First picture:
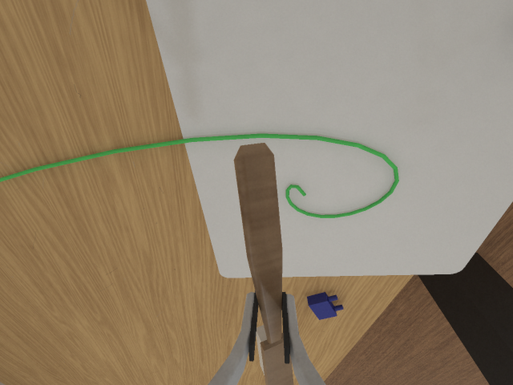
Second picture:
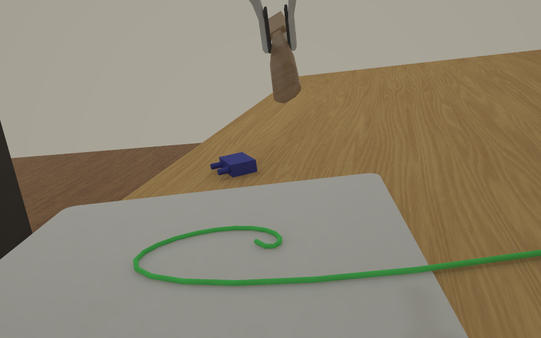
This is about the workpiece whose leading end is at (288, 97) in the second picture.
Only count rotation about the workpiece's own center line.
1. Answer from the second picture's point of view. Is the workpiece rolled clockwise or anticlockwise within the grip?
Anticlockwise
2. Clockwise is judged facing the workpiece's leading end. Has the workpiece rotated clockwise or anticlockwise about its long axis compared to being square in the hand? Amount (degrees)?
Anticlockwise, 25°
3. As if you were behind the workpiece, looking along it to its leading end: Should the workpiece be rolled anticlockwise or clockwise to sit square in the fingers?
Anticlockwise
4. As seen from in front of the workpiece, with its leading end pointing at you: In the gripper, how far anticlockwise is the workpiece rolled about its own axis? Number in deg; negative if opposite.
25
